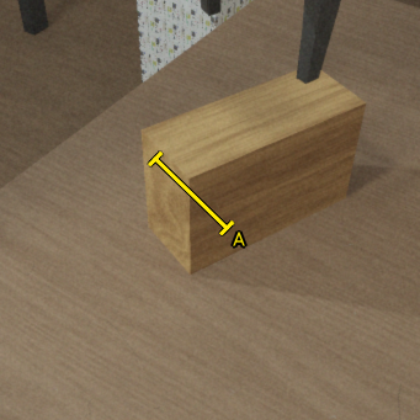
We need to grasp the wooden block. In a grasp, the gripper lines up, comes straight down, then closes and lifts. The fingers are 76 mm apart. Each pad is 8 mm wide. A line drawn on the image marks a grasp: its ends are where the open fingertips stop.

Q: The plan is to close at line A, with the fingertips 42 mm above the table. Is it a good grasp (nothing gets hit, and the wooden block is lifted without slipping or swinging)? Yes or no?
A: Yes
